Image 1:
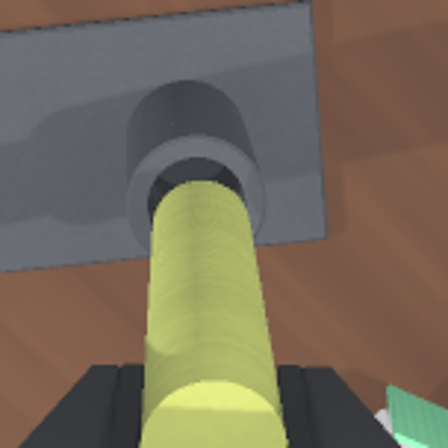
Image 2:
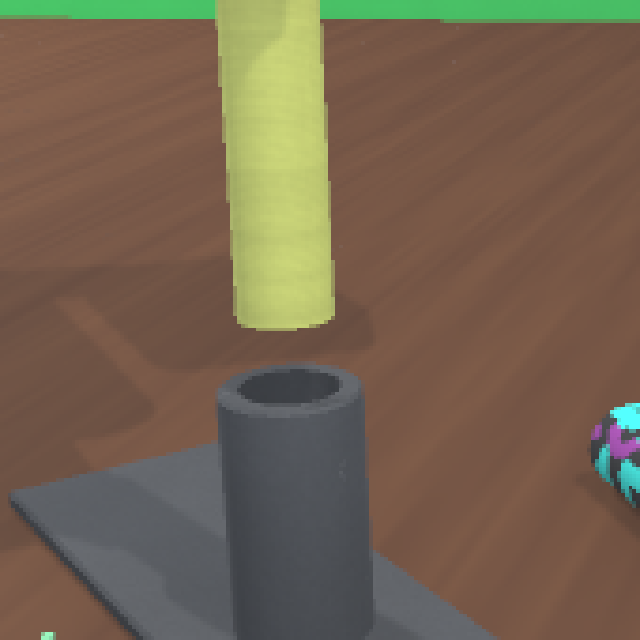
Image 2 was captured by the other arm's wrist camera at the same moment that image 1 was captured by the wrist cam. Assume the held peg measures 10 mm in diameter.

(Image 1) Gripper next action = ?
It's lined up and straight, so slide it straight in.
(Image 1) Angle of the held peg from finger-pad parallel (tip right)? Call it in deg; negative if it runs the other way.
-1
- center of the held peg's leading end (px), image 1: (201, 227)
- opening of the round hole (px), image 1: (196, 204)
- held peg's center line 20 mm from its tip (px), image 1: (205, 297)
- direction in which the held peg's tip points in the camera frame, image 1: [0.00, -0.27, 0.96]
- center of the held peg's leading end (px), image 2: (285, 316)
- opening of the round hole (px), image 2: (289, 386)
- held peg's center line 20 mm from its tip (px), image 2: (274, 118)
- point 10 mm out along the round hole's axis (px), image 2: (283, 293)
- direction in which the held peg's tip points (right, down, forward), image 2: [0.04, 0.96, 0.28]
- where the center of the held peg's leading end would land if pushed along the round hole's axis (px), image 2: (290, 387)
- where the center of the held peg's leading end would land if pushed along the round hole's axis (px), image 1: (197, 204)
